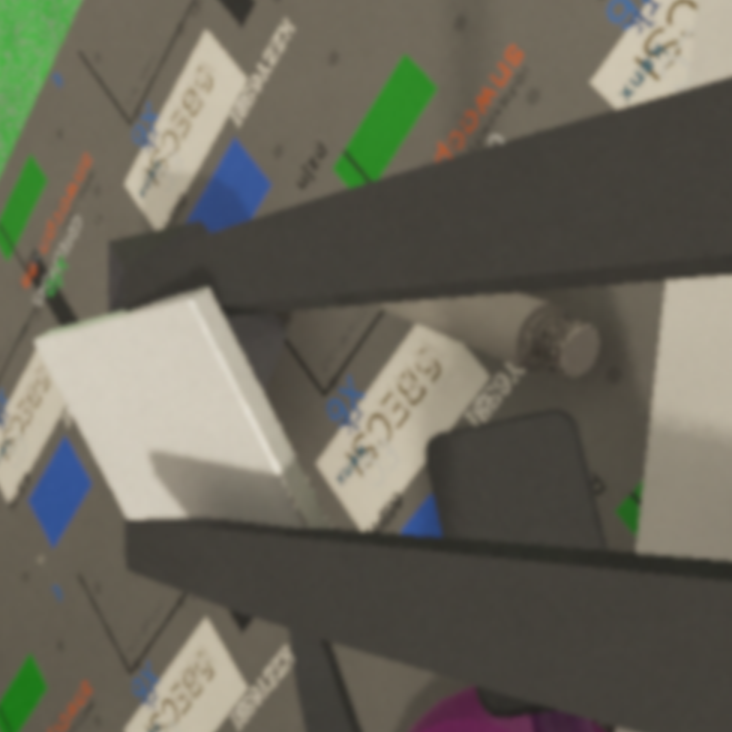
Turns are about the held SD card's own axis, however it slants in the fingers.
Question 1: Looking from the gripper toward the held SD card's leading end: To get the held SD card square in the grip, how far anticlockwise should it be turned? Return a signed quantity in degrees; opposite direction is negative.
-28.9

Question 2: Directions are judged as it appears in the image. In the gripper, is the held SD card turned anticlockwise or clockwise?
Anticlockwise

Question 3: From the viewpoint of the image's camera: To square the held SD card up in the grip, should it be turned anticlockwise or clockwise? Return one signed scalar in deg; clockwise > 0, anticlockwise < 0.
28.9
